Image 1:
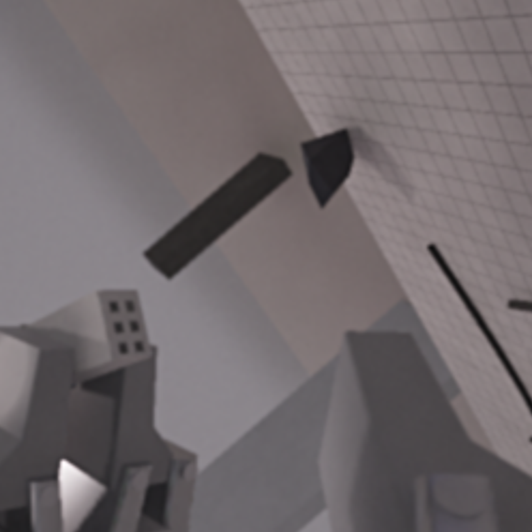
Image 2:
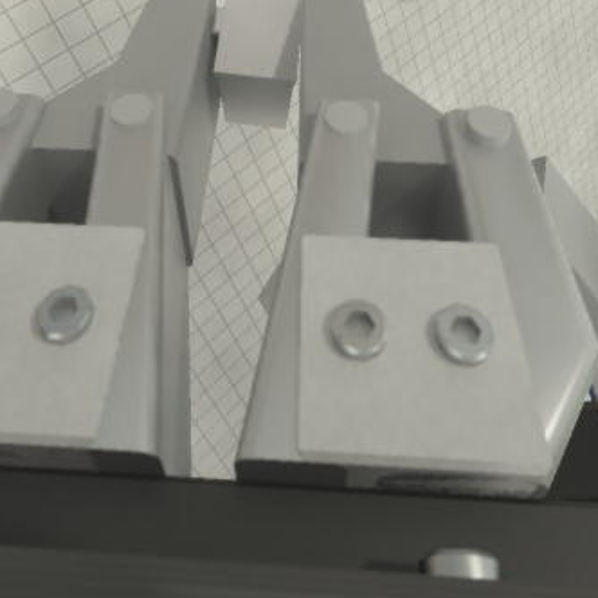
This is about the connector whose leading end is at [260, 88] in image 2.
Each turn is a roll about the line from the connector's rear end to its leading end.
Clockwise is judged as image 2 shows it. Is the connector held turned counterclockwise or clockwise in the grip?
clockwise

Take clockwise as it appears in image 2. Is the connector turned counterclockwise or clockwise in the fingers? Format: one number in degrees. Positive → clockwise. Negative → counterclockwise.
4

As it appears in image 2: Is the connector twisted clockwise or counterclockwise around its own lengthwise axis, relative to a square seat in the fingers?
clockwise
